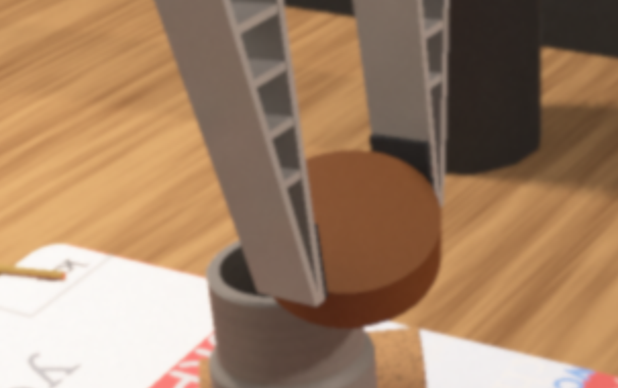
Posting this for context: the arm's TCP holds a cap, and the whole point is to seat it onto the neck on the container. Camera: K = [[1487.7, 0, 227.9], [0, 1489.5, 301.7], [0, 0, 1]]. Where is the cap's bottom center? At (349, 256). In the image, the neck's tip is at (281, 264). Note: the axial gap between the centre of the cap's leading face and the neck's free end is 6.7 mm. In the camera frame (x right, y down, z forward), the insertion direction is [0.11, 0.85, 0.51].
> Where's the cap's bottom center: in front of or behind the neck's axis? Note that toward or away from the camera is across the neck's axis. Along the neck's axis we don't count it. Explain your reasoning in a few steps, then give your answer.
Bottom at (349, 256), neck at (281, 264)
Gap along the axis ≈ 6.7 mm
Pushed straight on, it lands at (352, 285)
Its miss has a component of 27.6 px toward the viewer
Scale that way ≈ 2.42 px/mm
Offset = 27.6 / 2.42 = 11.4 mm
=> in front
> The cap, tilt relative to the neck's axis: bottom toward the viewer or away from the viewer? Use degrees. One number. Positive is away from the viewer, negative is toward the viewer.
22
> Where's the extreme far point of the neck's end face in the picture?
(279, 230)
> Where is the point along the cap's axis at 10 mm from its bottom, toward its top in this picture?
(347, 224)
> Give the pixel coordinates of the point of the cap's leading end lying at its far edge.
(342, 189)
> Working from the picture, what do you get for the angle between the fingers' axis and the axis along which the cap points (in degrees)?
24°
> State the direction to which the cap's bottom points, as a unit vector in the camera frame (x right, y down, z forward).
[0.11, 0.61, 0.79]
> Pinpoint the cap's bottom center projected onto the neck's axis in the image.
(278, 236)
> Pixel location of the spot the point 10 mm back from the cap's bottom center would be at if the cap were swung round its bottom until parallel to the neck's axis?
(346, 212)
